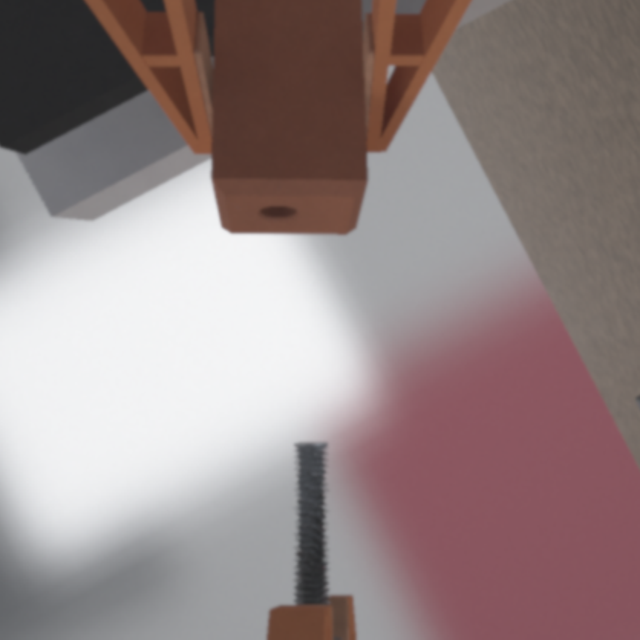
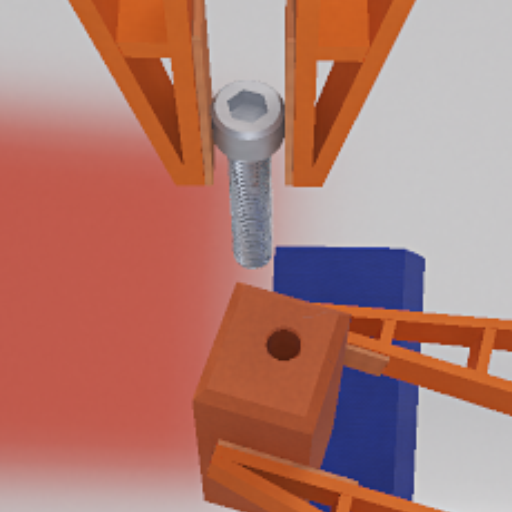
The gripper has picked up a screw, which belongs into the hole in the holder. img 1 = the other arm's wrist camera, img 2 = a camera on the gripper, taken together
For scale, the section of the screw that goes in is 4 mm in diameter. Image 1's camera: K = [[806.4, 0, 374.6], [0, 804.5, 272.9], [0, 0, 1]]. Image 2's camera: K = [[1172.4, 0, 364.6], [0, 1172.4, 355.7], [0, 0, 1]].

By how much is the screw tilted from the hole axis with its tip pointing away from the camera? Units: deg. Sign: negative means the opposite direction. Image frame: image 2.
-1
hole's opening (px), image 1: (278, 213)
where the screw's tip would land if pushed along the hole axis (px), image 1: (308, 222)
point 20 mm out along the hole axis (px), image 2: (288, 262)
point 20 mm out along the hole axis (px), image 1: (278, 385)
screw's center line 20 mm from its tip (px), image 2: (248, 132)
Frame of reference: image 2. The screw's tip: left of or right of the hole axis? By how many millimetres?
left, 4 mm
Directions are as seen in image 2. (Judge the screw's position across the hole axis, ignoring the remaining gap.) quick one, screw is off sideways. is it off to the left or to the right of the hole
to the left
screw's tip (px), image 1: (311, 443)
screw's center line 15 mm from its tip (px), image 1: (311, 588)
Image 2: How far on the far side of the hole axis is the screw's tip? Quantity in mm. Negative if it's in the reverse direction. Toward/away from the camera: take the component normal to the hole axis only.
-3
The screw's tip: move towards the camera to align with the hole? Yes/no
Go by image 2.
no
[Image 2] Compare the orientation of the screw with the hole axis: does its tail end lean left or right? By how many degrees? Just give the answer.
left, 1°
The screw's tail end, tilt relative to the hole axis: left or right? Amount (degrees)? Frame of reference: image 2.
left, 1°
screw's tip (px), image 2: (253, 253)
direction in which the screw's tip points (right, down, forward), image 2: [-0.07, 0.44, 0.90]
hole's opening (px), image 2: (283, 344)
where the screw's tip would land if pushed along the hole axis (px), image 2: (253, 362)
